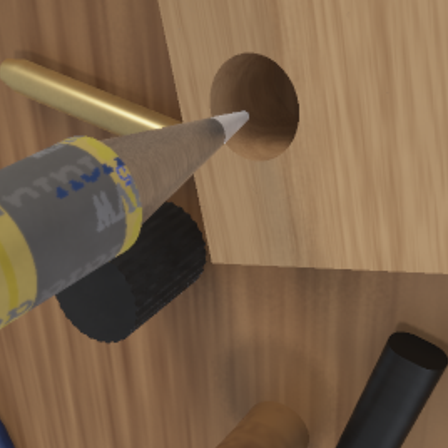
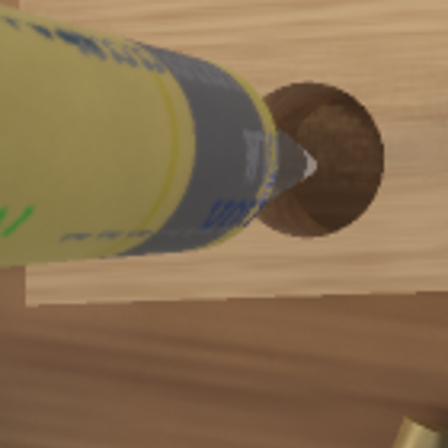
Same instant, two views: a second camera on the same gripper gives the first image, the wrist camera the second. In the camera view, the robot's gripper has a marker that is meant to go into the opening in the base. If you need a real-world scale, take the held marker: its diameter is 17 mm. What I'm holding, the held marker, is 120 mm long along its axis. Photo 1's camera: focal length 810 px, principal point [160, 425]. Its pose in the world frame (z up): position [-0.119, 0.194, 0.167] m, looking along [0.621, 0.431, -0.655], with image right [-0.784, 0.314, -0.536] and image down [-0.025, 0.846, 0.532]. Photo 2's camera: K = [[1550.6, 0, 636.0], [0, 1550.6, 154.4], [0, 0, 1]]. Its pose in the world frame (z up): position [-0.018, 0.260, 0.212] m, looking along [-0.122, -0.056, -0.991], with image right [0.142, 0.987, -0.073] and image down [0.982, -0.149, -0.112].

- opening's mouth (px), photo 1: [253, 108]
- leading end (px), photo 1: [244, 116]
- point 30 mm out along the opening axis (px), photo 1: [145, 166]
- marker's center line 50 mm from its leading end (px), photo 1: [41, 226]
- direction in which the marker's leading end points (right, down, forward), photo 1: [0.60, -0.52, 0.61]
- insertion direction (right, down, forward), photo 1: [0.60, -0.52, 0.61]
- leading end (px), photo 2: [309, 166]
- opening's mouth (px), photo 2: [307, 159]
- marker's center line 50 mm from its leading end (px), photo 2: [135, 150]
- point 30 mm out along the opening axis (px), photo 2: [218, 150]
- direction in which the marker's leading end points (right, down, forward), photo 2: [0.07, 0.03, 1.00]
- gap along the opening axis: 2 mm
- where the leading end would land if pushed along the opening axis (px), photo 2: [313, 166]
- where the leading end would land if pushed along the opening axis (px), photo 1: [249, 113]
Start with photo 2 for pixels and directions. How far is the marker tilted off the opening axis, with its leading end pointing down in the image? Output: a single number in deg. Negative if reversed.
0.0
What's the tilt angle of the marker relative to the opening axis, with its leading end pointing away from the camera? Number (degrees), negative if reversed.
0.0
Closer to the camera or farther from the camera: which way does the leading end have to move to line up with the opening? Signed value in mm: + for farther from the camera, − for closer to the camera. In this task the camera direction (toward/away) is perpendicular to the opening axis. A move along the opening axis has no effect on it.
1
